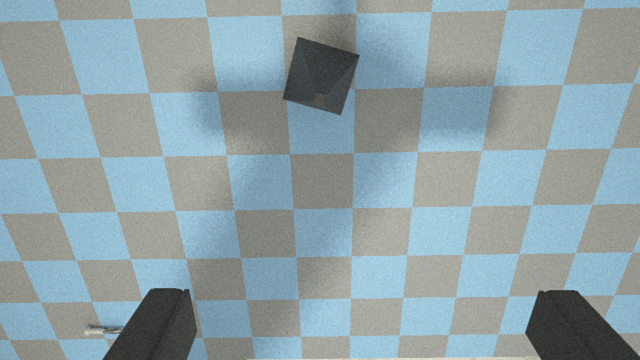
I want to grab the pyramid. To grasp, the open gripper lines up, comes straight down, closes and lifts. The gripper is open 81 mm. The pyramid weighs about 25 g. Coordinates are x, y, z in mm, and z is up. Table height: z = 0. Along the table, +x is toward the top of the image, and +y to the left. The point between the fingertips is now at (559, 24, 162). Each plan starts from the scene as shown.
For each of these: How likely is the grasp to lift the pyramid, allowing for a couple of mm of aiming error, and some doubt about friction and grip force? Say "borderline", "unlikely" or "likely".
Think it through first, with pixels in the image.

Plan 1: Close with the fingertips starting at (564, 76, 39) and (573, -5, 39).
Open fingertips: (241, 127) and (395, 111)
Their height above the table: 39 mm
Way in: clear.
The fingers overlap it by 3 mm from their tips.
They only catch its edge, so the first finger pushes it aside.
Answer: unlikely

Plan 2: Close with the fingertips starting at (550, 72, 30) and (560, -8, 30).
Open fingertips: (253, 146) and (397, 129)
Their height above the table: 30 mm
Way in: clear.
Between the pads: nothing. They close 9 mm to the side of it.
Answer: unlikely

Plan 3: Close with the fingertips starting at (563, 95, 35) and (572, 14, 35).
Open fingertips: (208, 127) and (358, 111)
Their height above the table: 35 mm
Way in: clear.
The fingers overlap it by 9 mm from their tips.
They meet a corner or a slope.
That's too steep for friction to hold.
Answer: unlikely

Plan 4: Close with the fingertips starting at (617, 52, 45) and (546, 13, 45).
Open fingertips: (281, 19) and (360, 163)
Their height above the table: 45 mm
Way in: clear.
The fingers overlap it by 6 mm from their tips.
Width at the pads: 12 mm
Once gripped, the pads press on it about 25° from head-on.
Weight: about 25 g
Center of mass: (320, 82), 0 mm horizontally from the middle of where it's gripped
The pads can hold that.
Answer: likely

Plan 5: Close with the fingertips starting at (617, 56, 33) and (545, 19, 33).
Open fingertips: (274, 17) and (347, 156)
Their height above the table: 33 mm
Way in: clear.
The fingers overlap it by 19 mm from their tips.
Width at the pads: 23 mm
Once gripped, the pads press on it about 25° from head-on.
Weight: about 25 g
Center of mass: (320, 82), 2 mm horizontally from the middle of where it's gripped
The pads can hold that.
Answer: likely
